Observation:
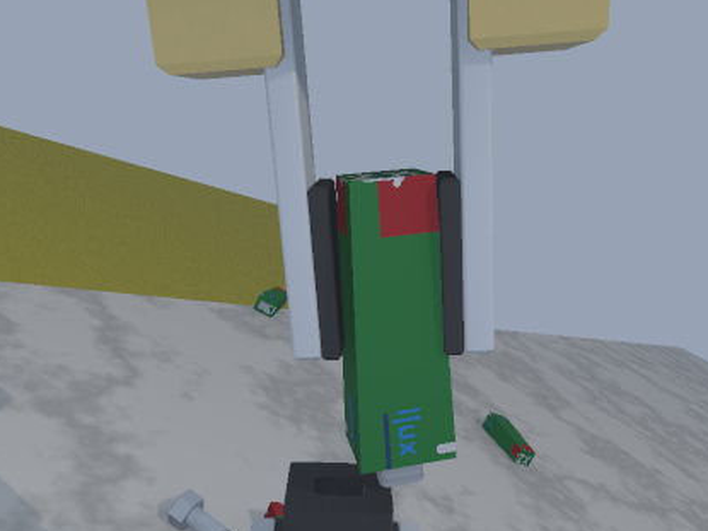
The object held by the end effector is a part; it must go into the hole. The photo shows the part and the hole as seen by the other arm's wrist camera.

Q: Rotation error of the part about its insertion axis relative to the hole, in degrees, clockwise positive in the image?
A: -11
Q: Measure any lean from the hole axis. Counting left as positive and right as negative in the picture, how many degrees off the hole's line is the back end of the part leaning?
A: 6°
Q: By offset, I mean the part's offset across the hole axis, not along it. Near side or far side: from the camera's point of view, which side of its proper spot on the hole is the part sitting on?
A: Far side
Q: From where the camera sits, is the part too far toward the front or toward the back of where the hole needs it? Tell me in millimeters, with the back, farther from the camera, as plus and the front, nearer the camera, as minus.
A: +1.0 mm
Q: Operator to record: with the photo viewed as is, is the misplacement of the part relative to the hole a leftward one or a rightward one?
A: Rightward
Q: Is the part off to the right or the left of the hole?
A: It's off to the right.
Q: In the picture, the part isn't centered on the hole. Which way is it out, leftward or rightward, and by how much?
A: Rightward, 8.2 mm
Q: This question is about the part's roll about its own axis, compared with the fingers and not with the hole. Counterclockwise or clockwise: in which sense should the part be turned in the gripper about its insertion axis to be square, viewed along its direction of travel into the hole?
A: Clockwise
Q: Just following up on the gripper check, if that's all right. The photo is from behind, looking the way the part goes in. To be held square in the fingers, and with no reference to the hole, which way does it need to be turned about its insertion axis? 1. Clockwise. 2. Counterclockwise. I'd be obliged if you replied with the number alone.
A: 1
